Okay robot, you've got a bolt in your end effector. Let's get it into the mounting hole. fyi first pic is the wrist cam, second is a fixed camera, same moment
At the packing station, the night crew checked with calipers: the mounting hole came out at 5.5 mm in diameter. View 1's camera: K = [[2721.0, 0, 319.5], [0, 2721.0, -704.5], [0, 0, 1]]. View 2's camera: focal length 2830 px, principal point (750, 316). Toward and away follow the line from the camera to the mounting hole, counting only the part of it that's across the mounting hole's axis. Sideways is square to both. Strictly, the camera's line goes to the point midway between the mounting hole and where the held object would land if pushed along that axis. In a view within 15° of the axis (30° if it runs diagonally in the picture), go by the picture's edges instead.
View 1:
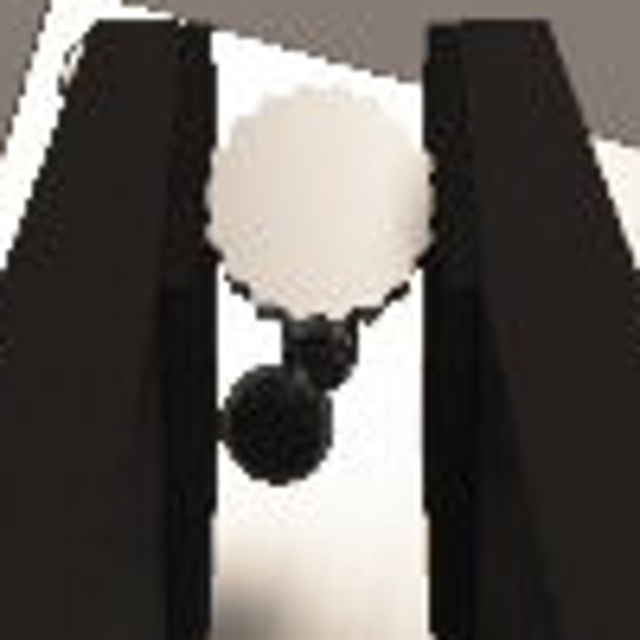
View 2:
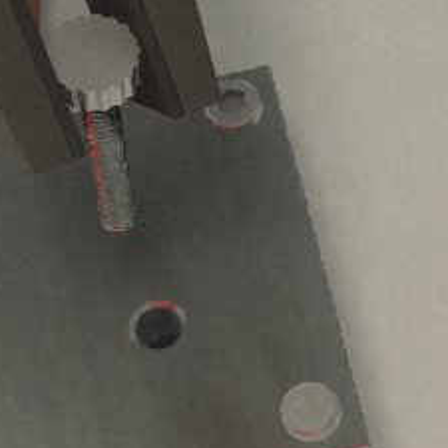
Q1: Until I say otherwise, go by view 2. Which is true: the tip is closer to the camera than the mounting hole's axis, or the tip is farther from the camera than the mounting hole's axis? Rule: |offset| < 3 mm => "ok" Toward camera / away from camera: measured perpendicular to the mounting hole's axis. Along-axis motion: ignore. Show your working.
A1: Tip at (117, 217), mounting hole at (157, 326)
Gap along the axis ≈ 24.5 mm
Pushed straight in, it lands at (157, 316)
Its miss has a component of 8.9 px farther from the camera
Scale that way ≈ 7.57 px/mm
Offset = 8.9 / 7.57 = 1.2 mm
Answer: ok
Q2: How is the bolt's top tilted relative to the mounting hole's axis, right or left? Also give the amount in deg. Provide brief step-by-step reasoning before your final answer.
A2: Tip at (117, 217)
30 mm back along its center line: (92, 59)
If it were straight, that would be at (59, 74)
The difference has a component of 36.0 px right
At about 10.22 px/mm, that's 36.0 / 10.22 = 3.5 mm
Its top leans asin(3.5 / 30) = 7° that way, so its tip points left
Answer: 7 degrees right
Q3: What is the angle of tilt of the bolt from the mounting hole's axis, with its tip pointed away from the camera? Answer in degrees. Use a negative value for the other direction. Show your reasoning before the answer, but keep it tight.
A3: If it were straight, the bolt would be seen about 30° from end-on
It's seen about 32° from end-on
Its top leans 32 - 30 = 2° farther from the camera, so its tip points closer to the camera
Answer: -2
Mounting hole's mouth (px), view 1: (278, 422)
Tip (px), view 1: (320, 355)
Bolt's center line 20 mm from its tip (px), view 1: (320, 261)
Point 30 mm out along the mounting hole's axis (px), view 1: (343, 307)
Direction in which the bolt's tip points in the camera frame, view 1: [0.00, 0.54, 0.84]
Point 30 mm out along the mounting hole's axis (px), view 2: (107, 202)
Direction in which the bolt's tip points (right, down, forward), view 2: [-0.11, 0.50, 0.86]
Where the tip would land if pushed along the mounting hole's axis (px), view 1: (270, 443)
